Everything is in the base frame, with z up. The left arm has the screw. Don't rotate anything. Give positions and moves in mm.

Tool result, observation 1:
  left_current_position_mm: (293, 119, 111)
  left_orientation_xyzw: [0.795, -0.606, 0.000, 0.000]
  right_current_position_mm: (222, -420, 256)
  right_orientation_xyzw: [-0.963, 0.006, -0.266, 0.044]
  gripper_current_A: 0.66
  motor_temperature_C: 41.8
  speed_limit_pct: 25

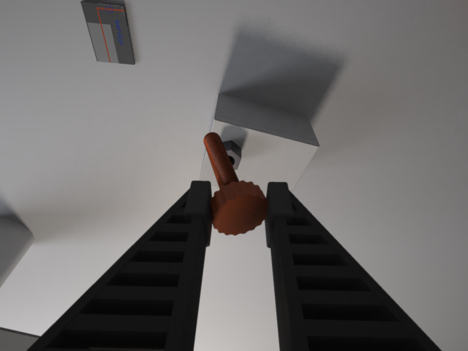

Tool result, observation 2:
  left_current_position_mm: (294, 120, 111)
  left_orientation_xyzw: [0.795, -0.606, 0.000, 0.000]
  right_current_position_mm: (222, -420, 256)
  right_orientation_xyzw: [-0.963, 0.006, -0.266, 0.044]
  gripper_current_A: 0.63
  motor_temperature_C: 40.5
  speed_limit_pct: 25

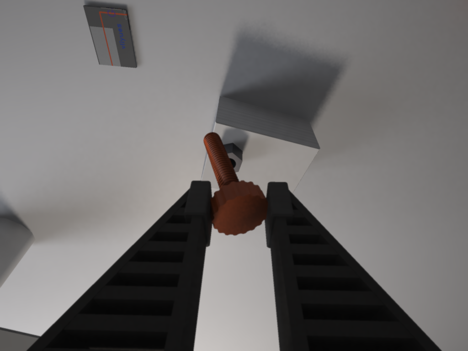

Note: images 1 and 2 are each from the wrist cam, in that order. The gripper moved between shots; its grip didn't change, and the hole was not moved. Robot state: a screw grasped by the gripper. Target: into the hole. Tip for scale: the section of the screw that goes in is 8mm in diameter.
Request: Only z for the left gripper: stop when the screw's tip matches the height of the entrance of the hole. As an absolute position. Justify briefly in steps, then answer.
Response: Now at (294, 120, 111)
Move by (0, 0, -26)
x: 294 + 0 = 294
y: 120 + 0 = 120
z: 111 - 26 = 85
Final answer: (294, 120, 85)

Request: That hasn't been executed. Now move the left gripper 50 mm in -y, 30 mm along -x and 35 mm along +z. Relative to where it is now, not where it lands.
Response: (-30, -50, 35)
